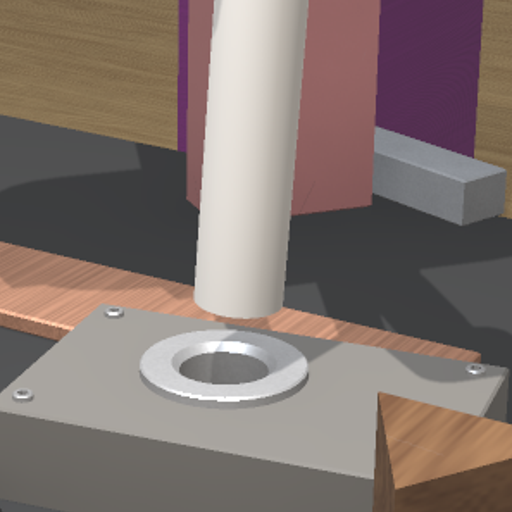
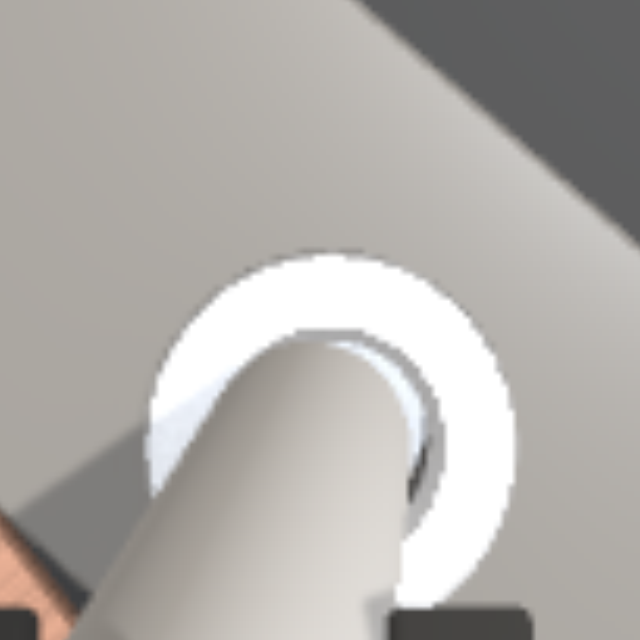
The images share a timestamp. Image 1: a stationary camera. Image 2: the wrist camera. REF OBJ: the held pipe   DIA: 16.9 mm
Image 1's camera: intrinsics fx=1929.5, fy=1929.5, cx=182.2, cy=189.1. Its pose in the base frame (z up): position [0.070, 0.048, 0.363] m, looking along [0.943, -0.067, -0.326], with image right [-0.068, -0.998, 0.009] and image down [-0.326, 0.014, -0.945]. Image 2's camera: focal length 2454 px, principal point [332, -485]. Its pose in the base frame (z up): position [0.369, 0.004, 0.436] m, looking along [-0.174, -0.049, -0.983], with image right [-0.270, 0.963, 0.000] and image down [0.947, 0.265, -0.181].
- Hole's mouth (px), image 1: [224, 362]
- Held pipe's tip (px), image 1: [238, 300]
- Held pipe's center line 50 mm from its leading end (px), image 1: [257, 46]
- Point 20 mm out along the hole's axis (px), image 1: [225, 265]
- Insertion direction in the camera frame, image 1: [-0.01, 0.95, 0.33]
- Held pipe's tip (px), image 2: [308, 448]
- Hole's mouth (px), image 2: [330, 445]
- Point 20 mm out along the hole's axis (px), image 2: [330, 494]
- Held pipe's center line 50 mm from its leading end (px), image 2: [263, 582]
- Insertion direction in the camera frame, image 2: [0.00, 0.18, 0.98]
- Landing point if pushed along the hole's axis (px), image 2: [310, 417]
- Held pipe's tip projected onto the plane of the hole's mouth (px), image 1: [237, 366]
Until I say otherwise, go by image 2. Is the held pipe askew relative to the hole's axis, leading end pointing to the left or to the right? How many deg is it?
Right, 3 degrees
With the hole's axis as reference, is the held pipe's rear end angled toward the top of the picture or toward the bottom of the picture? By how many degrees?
Up, 2 degrees
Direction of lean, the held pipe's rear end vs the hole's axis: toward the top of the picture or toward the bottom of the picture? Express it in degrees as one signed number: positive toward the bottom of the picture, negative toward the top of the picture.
-2
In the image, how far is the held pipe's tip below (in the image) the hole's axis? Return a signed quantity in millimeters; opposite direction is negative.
-2.3
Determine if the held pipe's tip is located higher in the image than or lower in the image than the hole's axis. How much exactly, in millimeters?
Higher, 2.3 mm
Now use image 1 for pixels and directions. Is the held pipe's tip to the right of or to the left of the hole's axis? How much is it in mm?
Right, 2.5 mm
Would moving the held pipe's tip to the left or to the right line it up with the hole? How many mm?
Left, 2.5 mm
